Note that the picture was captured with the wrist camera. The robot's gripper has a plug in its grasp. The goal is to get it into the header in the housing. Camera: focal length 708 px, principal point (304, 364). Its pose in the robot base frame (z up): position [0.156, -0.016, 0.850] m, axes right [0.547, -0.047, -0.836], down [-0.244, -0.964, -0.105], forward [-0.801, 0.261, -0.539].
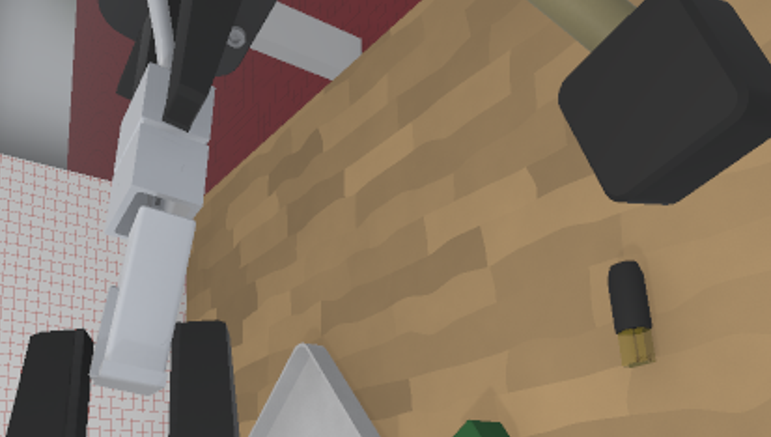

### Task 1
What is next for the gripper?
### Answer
Tilt the plug's rear end 5° right and 9° closer to the camera, pivoting on its leading end. Twist it 7° clockwise, as seen from its rear end. Move the plug 2 mm left and 5 mm farther from the camera. Then guide it straight in.
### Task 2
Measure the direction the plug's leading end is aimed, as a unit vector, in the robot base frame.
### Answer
[0.18, 0.97, -0.14]
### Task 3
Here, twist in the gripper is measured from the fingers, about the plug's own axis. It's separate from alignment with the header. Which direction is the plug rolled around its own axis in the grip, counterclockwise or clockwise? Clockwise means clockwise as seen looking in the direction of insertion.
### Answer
Clockwise
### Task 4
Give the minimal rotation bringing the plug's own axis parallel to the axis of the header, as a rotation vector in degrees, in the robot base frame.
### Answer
[2, 1, 10]
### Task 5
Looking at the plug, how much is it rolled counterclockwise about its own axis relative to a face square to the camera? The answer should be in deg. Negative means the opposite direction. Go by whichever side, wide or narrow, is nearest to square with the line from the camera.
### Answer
-5
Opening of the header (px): (151, 220)
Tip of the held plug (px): (161, 227)
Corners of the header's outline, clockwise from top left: (137, 190), (192, 207), (163, 246), (113, 232)
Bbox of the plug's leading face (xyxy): [129, 203, 197, 247]
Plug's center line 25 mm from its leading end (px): (127, 382)
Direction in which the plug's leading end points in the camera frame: [0.17, -0.97, 0.19]
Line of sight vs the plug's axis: 71°
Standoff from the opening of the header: 4 mm
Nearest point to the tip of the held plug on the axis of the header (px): (148, 241)
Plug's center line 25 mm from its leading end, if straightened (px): (142, 378)
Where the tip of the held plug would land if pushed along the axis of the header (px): (164, 205)
